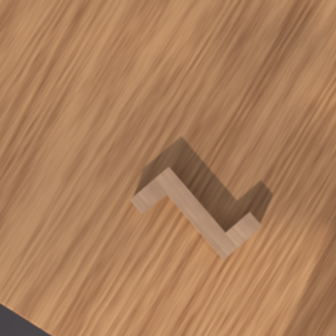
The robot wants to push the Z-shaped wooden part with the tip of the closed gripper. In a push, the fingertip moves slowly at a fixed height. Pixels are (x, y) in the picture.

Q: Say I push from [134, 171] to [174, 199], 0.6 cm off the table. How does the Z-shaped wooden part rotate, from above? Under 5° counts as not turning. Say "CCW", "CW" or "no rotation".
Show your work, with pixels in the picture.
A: In the picture, it goes mostly right.
The center of mass is at [195, 213].
The push's line passes through the center of mass.
Pushing right, through the center of mass, slides it with almost no turn.
Answer: no rotation
